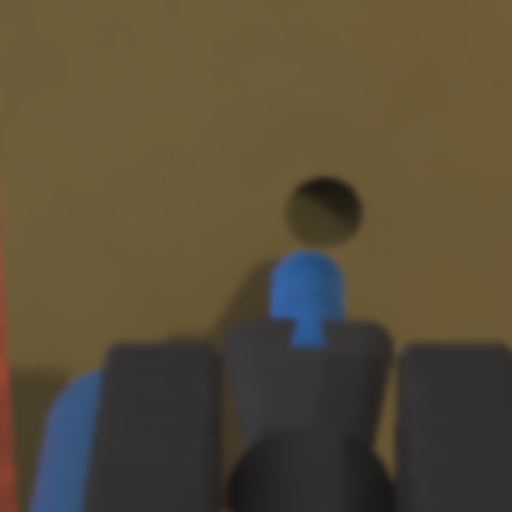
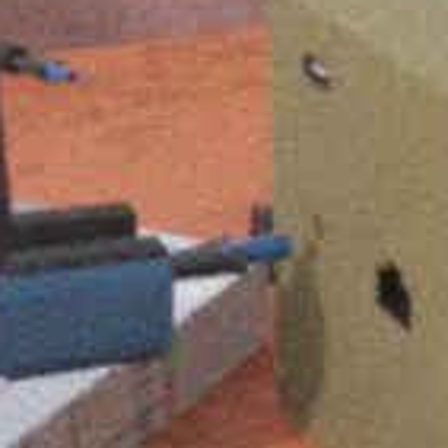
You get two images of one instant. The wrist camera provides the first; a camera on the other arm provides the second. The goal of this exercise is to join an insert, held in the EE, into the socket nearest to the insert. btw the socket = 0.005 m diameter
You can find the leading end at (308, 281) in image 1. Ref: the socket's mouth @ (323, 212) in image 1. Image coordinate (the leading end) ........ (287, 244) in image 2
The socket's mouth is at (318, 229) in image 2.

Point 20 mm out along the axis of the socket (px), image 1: (329, 364)
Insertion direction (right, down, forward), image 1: [0.00, -0.50, 0.86]
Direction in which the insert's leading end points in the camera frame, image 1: [0.01, -0.50, 0.86]
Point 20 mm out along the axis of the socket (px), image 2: (206, 251)
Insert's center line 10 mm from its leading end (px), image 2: (231, 255)
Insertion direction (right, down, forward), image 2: [0.90, -0.15, 0.41]
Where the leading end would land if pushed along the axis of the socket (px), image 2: (316, 238)
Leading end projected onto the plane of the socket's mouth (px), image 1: (307, 243)
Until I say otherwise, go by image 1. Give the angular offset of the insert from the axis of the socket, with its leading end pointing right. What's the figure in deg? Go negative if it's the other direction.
0
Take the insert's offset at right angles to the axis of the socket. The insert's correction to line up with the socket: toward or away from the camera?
Toward
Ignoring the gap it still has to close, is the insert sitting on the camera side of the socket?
No
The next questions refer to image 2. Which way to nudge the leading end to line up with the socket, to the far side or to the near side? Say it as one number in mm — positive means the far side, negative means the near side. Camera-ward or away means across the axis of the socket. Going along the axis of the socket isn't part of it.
-1.9
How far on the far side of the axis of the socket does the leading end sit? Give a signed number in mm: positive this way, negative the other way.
1.9
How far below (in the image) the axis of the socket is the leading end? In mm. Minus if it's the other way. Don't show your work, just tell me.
1.5
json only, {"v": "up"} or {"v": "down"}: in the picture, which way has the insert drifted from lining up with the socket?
{"v": "down"}
